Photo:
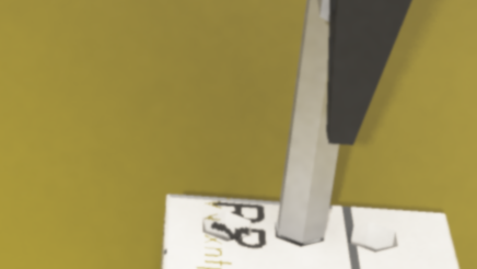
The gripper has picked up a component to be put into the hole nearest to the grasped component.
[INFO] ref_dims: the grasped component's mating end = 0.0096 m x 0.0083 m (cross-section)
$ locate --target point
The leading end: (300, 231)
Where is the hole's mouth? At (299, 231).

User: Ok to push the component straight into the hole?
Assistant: Yes. It's lined up and straight, so push it straight in.

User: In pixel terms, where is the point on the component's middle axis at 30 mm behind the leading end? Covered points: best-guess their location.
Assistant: (321, 84)

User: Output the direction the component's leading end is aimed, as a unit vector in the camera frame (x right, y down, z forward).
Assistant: [-0.02, 0.83, 0.56]

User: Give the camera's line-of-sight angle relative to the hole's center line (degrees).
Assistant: 57 degrees

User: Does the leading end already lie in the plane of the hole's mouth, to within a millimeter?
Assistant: Yes

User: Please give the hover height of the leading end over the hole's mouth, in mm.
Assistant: 0.2 mm

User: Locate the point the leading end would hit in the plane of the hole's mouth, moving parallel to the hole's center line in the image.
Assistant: (300, 231)
